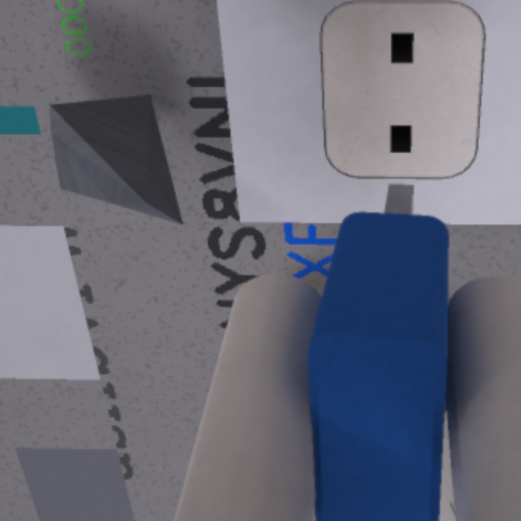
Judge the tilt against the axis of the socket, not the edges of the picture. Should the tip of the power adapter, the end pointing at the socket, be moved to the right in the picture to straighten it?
No
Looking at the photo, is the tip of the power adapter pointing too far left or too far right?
It's pointing too far right.
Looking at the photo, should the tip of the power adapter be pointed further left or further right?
It should be pointed further left.
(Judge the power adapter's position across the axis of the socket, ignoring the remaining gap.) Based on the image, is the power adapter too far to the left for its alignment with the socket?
Yes
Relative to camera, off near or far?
Far
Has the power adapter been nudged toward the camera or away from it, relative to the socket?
Away from it
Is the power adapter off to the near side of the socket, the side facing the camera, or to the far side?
far
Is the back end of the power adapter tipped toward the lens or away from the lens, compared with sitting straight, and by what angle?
Toward the lens, 3.8°
